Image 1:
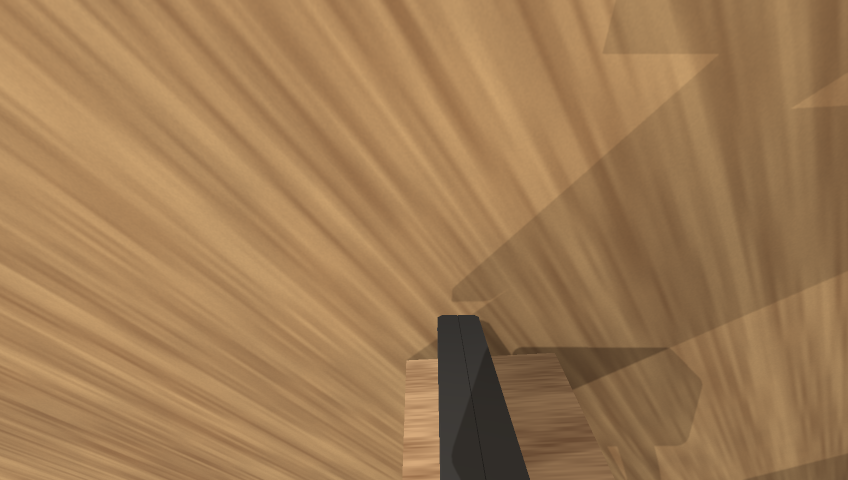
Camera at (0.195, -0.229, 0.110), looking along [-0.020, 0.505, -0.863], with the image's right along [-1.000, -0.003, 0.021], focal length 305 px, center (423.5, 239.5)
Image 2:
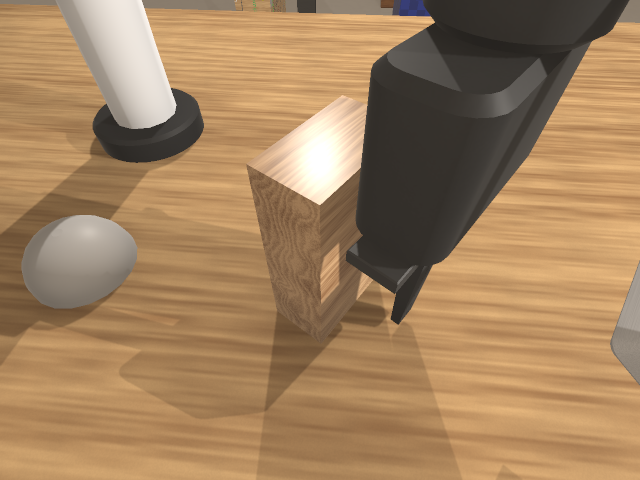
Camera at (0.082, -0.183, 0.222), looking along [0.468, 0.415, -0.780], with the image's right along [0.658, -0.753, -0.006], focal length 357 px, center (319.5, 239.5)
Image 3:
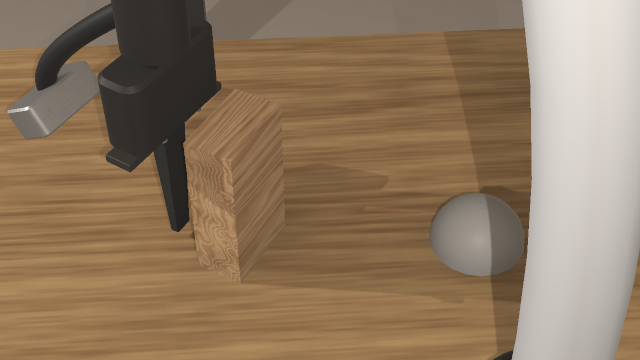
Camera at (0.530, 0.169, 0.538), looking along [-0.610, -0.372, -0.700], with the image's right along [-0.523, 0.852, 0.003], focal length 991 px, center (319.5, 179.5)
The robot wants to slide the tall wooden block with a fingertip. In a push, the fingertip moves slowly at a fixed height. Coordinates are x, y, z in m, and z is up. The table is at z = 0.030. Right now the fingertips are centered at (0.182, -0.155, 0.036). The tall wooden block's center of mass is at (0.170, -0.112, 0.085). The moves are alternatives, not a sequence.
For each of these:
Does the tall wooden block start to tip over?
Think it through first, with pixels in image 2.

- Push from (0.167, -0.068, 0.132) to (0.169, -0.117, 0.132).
Center of mass: (330, 235)
Path: (252, 121) to (340, 166)
The push is 0.102 m up, and the edge of the base is 0.017 m past the center of mass.
Tipping takes table friction over about 0.2, and most tables have more.
Answer: Yes

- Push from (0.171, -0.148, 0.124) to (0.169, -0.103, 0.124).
Center of mass: (330, 235)
Path: (407, 216) to (313, 168)
The push is 0.094 m up, and the edge of the base is 0.017 m past the center of mass.
Tipping takes table friction over about 0.2, and most tables have more.
Answer: Yes
